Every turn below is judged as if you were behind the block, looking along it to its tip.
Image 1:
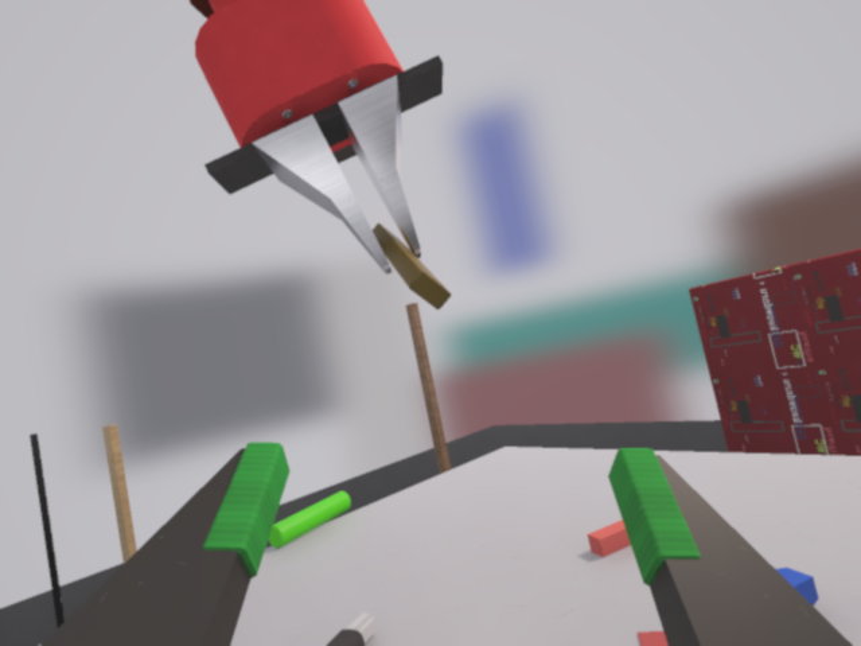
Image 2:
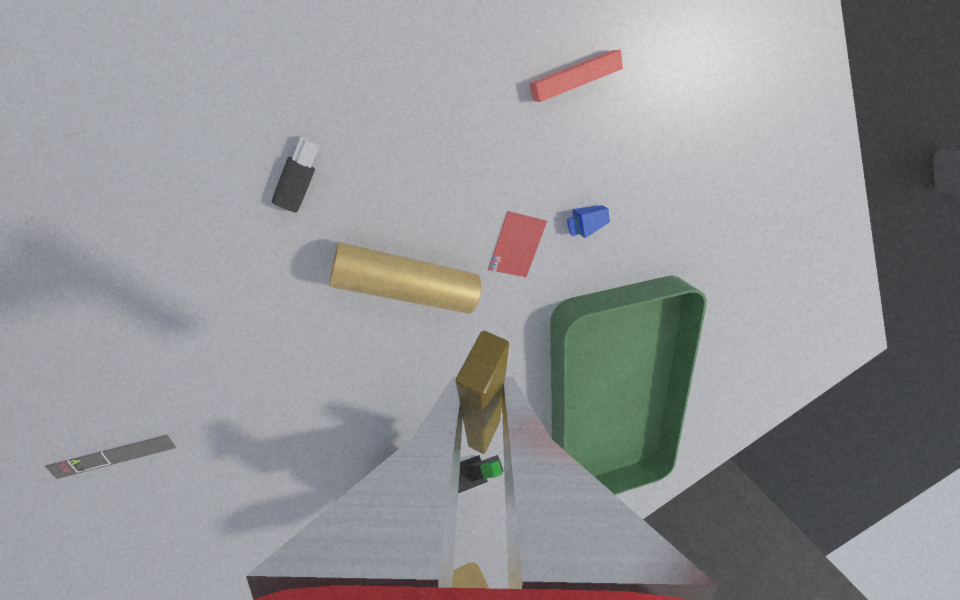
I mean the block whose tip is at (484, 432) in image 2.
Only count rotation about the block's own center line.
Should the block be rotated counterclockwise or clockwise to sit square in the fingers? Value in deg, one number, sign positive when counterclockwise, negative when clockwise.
+25

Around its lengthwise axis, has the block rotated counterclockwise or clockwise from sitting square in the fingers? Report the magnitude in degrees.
clockwise, 25°
